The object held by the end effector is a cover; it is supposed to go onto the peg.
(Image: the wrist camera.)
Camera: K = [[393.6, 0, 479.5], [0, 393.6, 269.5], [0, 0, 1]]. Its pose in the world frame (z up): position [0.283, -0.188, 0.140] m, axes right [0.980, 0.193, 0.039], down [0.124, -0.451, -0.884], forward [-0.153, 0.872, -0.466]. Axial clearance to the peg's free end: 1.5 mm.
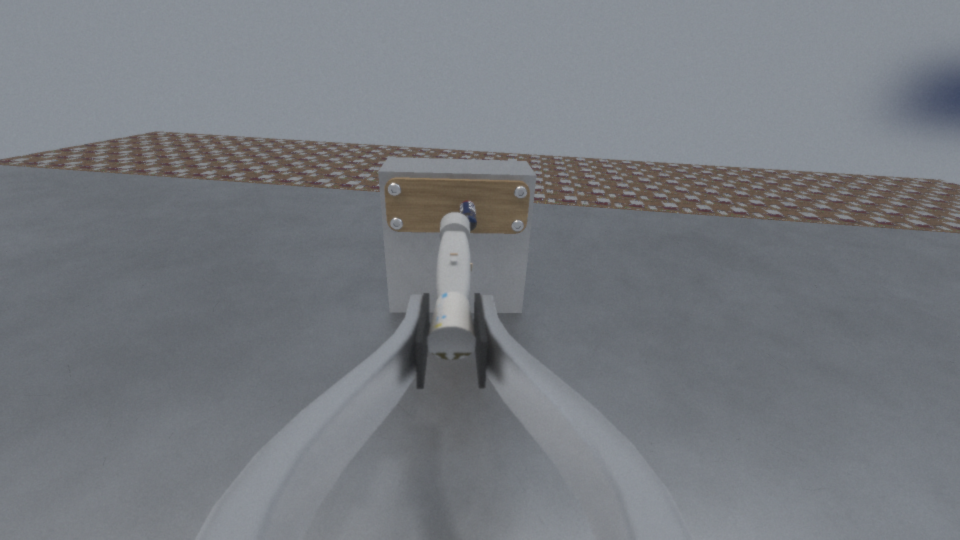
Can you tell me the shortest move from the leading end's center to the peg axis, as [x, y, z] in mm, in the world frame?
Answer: [6.3, 1.6, -0.1]
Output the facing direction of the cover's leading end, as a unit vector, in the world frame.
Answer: [-0.23, 0.95, 0.20]
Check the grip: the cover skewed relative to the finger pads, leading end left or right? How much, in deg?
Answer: 1° right
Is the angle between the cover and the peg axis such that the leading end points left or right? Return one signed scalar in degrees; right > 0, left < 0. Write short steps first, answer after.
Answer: Leading end at (455,224)
50 mm back along its center line: (452,295)
If it were straight, that would be at (454,273)
The difference has a component of 2.6 px left
At about 2.65 px/mm, that's 2.6 / 2.65 = 1.0 mm
Its back end leans asin(1.0 / 50) = 1° that way, so its leading end points right
=> 1
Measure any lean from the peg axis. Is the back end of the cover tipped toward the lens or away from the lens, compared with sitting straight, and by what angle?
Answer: Away from the lens, 11°
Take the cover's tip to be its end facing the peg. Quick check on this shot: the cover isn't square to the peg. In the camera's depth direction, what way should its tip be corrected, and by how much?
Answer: Away from the camera, 11°
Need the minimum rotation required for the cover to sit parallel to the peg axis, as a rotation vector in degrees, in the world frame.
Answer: [-11, -3, 1]
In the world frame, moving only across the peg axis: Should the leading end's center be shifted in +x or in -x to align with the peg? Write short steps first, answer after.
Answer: Move right ≈ 6.5 mm, along [0.97, 0.24, 0.05]
Move away from the camera ≈ 0.4 mm, along [0.04, 0.01, -1.00]
x: 6.5 × 0.97 + 0.4 × 0.04 = 6.3 mm
=> +x
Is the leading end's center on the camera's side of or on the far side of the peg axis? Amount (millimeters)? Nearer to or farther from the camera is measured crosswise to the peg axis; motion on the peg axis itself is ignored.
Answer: 0.4 mm to the camera's side
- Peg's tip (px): (468,223)
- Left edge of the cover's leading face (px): (440,224)
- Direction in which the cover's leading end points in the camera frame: [-0.03, -0.63, 0.78]
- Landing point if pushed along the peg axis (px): (455,223)
